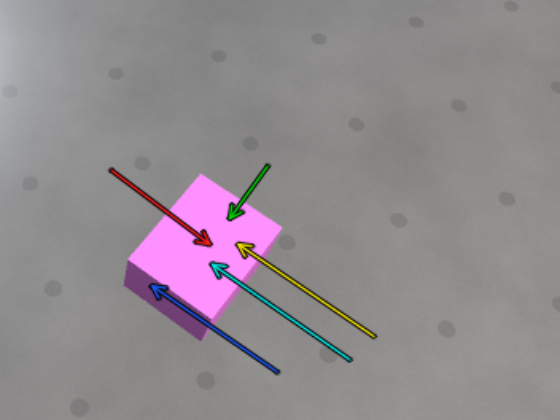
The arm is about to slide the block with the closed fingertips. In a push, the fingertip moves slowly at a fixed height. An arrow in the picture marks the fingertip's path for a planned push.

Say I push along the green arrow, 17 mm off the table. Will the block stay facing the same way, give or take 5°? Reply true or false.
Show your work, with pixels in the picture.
The push goes from [267, 165] to [229, 218].
In the picture, it goes mostly down.
The center of mass is at [200, 257]. Projected to the push's height, it's at [202, 252].
The push's line passes through the center of mass.
Pushing down, through the center of mass, slides it with almost no turn.
Answer: true
